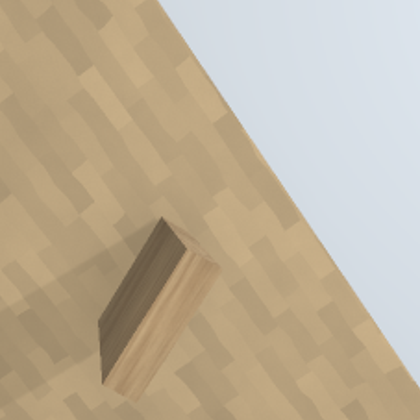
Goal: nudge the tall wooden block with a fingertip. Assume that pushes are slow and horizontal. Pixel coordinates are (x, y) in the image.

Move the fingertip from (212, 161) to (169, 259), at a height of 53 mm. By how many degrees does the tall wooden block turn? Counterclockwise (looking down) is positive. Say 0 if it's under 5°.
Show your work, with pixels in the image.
In the image, it goes mostly down.
The center of mass is at (150, 299). Projected to the push's height, it's at (153, 307).
The push's line passes through the center of mass.
Pushing down, through the center of mass, slides it with almost no turn.
Answer: 0
